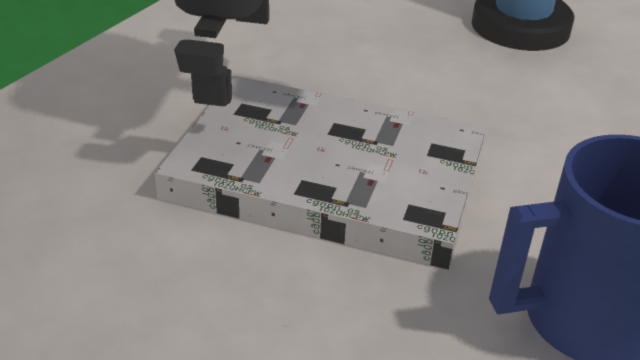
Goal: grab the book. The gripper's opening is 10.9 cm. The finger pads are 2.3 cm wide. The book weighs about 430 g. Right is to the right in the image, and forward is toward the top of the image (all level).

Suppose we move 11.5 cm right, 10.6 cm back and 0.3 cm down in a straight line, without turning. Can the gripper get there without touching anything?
Yes
